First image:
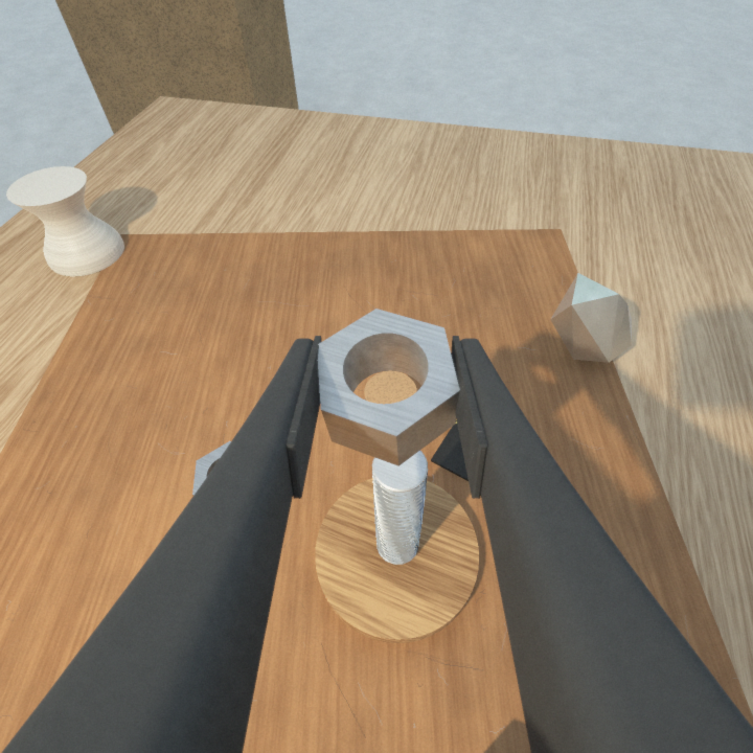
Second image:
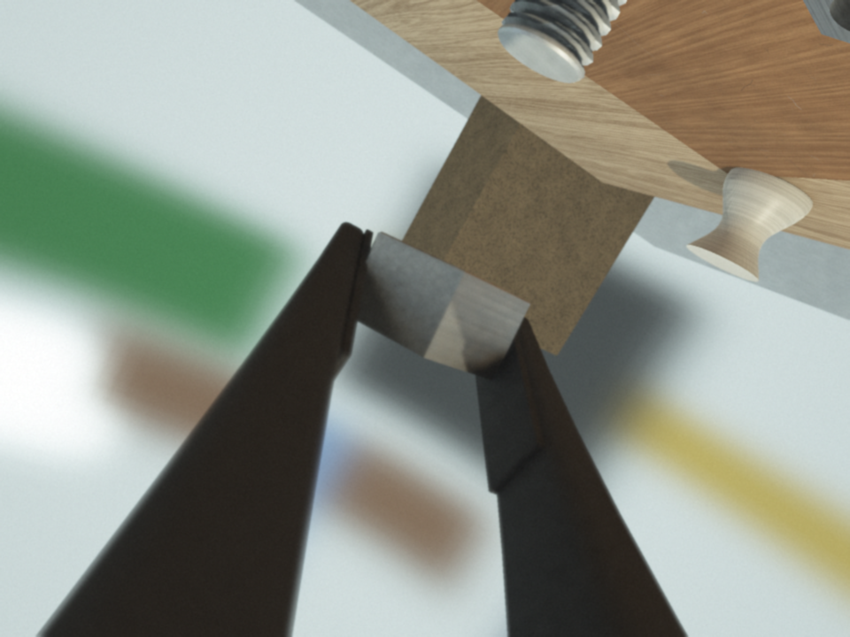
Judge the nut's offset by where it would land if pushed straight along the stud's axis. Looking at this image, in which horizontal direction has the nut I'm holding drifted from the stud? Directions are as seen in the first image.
To the left.
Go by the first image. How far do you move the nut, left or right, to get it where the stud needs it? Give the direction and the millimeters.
4 mm right
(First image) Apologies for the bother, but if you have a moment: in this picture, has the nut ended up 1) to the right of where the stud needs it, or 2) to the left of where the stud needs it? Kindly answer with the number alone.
2
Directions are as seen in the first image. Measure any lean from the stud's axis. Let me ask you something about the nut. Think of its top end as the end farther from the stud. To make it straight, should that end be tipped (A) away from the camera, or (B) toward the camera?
A
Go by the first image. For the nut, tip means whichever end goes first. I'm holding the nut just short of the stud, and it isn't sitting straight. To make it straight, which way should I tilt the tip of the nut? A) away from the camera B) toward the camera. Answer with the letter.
B
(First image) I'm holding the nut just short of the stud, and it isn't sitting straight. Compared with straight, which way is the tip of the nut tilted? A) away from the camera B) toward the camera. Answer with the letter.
A
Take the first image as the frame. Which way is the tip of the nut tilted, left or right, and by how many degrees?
Right, 2 degrees
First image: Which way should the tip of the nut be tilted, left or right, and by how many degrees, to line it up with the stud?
Left, 2 degrees
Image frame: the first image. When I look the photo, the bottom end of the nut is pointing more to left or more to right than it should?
right
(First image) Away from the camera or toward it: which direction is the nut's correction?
Away from the camera.
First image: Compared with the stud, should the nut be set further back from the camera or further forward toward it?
Further back
